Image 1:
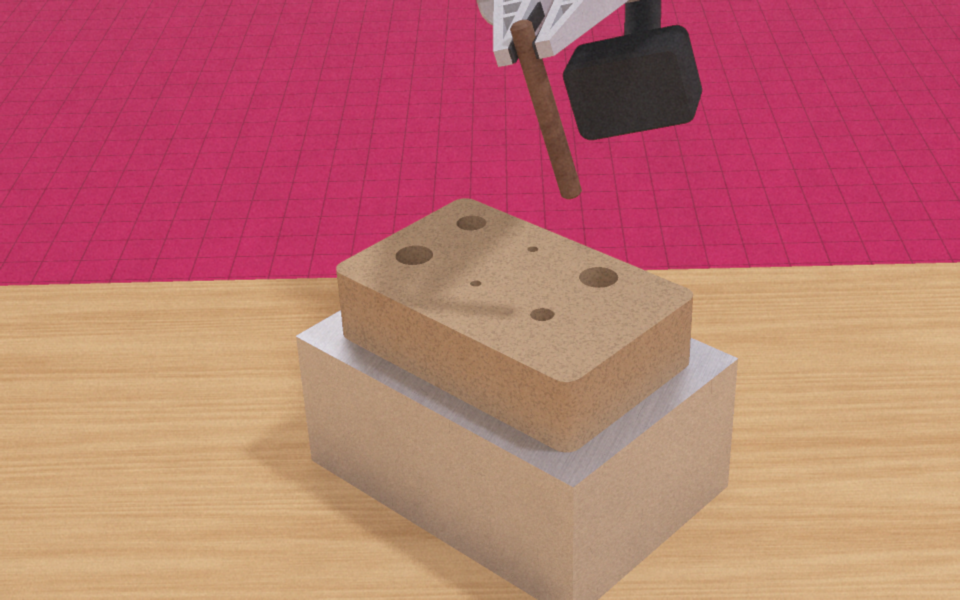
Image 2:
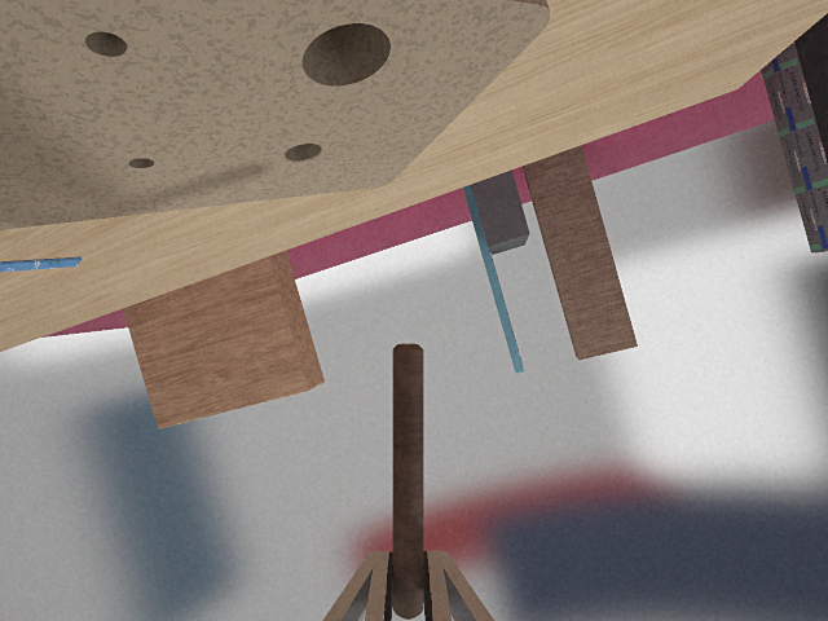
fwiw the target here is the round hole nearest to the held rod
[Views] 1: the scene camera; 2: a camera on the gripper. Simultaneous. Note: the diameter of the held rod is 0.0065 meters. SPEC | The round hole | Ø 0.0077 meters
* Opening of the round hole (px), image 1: x=542, y=314
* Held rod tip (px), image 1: x=572, y=195
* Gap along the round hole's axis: 44 mm
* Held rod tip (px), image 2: x=407, y=344
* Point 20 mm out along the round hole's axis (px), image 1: x=541, y=260
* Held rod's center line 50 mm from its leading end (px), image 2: x=408, y=582
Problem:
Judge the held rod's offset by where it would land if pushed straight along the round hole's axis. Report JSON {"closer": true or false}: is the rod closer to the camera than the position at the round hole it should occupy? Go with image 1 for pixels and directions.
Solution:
{"closer": true}
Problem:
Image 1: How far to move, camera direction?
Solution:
2 mm away from the camera.
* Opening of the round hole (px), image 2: x=303, y=153
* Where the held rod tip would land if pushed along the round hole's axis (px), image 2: x=349, y=140
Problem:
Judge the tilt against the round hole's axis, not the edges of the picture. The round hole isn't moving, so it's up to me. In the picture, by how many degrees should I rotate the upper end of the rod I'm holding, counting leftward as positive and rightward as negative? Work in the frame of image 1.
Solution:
-15.5°
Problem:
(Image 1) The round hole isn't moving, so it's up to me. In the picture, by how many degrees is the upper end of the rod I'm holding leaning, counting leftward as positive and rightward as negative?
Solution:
15.5°
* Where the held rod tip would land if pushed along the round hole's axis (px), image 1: x=572, y=317
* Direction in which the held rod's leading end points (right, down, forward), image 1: [0.30, 0.84, 0.45]
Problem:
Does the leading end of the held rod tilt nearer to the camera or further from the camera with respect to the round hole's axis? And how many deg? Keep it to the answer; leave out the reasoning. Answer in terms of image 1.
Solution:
Nearer, 4.1 deg
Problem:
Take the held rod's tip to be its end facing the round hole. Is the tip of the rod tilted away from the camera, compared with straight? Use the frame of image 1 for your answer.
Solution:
No
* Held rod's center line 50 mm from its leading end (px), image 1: x=525, y=42
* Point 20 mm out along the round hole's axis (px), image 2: x=330, y=246
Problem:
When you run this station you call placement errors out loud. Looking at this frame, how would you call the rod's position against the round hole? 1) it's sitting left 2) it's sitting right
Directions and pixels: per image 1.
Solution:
2
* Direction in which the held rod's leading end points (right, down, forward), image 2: [0.00, -1.00, 0.00]
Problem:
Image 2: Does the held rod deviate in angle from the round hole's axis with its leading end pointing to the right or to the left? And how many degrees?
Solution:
Right, 16.0 deg
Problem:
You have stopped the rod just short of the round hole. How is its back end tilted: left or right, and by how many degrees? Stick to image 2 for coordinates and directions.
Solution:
Left, 16.0°
